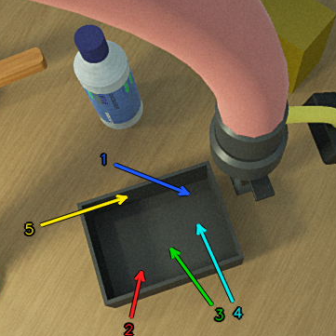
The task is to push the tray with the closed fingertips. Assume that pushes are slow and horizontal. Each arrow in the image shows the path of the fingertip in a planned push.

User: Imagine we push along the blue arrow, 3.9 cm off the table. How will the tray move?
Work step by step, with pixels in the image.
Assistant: The push goes from (115, 164) to (187, 193).
In the image, it goes mostly right.
The center of mass is at (162, 236). Projected to the push's height, it's at (159, 231).
The push's line passes above the center of mass.
Pushing right, above the center of mass, turns it clockwise.
Answer: It slides, and turns clockwise by about 25° (seen from above).
